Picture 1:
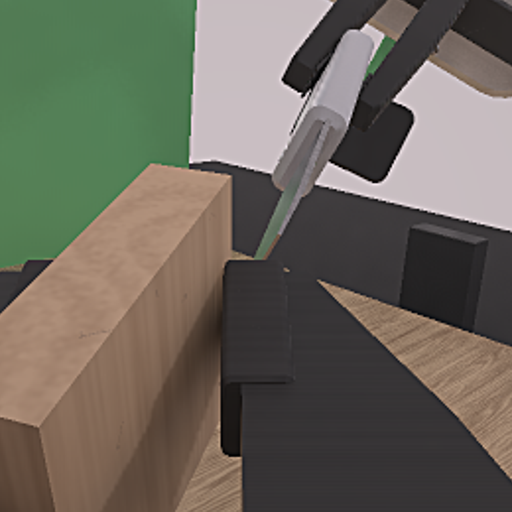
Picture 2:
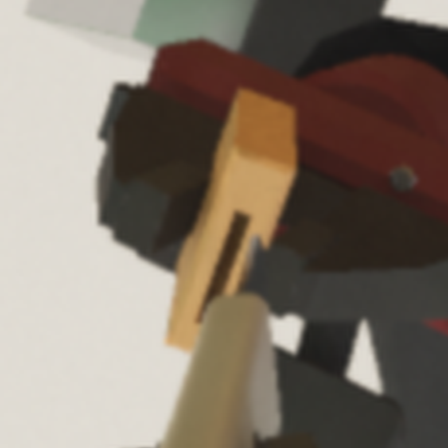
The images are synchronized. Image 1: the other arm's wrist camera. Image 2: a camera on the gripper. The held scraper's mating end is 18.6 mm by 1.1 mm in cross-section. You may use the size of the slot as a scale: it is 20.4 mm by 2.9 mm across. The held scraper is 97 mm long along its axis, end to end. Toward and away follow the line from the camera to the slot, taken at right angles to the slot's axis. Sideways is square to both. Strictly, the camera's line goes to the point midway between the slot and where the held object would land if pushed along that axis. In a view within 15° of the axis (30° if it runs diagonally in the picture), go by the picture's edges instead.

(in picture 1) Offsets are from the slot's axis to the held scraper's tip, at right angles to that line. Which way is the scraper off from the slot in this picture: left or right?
right
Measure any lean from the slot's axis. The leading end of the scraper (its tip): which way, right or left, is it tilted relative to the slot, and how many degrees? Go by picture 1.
Right, 4°
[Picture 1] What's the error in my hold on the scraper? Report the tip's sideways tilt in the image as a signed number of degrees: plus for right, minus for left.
4°
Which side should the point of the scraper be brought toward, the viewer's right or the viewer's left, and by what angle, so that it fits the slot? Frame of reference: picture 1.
The viewer's left, 4°
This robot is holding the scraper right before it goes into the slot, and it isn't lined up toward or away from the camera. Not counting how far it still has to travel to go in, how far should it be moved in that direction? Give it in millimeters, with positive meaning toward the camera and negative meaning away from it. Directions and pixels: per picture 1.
+3 mm
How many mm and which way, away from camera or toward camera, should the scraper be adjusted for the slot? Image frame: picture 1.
3 mm toward the camera.
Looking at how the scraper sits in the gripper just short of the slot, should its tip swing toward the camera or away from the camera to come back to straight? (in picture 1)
Its tip should swing 2° away from the camera.
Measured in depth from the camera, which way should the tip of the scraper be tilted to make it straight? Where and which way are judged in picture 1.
Away from the camera
